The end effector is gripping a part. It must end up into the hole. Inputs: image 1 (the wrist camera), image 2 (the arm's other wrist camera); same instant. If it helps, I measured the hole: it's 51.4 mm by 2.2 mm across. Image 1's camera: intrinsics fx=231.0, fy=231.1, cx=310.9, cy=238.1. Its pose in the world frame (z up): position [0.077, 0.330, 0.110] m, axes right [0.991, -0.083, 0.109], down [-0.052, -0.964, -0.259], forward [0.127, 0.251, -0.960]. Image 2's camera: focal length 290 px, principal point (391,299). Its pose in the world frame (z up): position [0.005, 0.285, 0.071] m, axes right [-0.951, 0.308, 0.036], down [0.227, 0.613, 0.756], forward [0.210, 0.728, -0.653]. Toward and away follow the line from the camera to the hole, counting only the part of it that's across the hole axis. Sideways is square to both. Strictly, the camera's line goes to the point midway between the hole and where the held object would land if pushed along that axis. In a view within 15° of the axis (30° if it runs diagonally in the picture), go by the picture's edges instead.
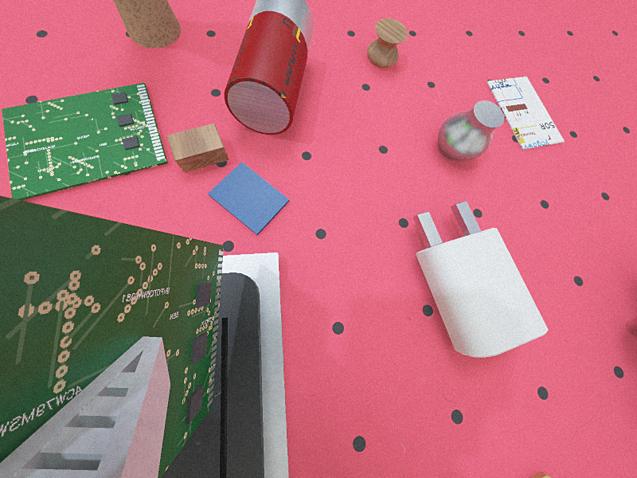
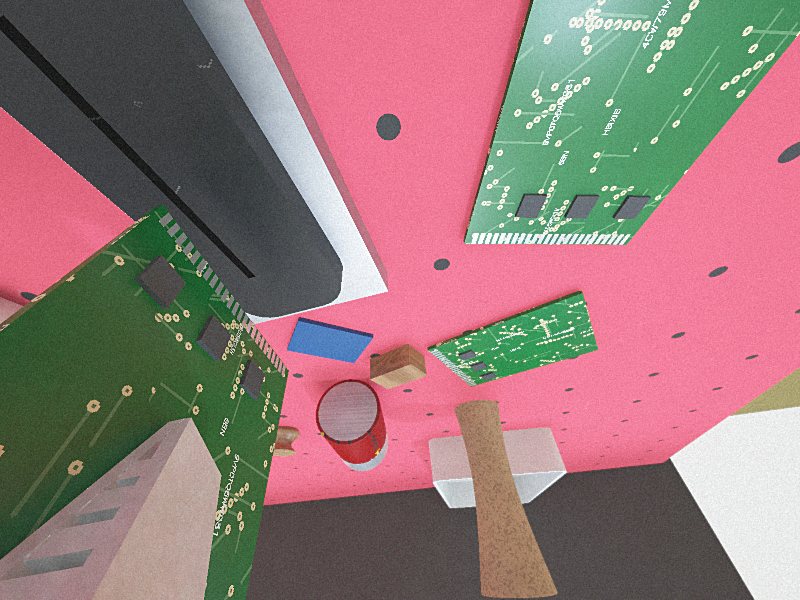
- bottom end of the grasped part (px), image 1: (216,322)
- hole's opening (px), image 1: (223,395)
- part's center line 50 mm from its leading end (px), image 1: (33,430)
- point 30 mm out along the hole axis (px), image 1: (189,448)
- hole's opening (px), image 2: (166,190)
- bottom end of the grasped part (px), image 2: (238,307)
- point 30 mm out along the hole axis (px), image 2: (58,309)
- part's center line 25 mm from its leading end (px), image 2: (195,403)
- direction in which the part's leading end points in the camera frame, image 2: [-0.11, -0.63, 0.77]
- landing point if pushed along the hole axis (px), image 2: (250,275)
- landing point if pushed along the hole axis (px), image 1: (224,319)

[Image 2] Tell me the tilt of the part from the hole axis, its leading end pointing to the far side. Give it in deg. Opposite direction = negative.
+10

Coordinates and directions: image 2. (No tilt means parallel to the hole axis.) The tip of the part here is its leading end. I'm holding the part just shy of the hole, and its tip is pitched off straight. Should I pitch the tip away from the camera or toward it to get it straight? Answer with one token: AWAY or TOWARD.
TOWARD

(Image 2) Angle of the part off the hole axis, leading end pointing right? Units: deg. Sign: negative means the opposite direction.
+3

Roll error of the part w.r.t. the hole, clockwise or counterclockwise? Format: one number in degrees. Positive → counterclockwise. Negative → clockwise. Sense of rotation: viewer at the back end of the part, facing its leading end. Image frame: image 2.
-6

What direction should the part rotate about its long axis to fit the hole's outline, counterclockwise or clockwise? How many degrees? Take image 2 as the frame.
counterclockwise, 6°

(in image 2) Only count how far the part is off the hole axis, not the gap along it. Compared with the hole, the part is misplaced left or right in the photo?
Right

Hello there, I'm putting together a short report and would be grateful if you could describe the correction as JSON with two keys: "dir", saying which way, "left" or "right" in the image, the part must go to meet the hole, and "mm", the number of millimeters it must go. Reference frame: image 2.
{"dir": "left", "mm": 21.9}

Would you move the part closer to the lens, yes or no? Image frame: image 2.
Yes
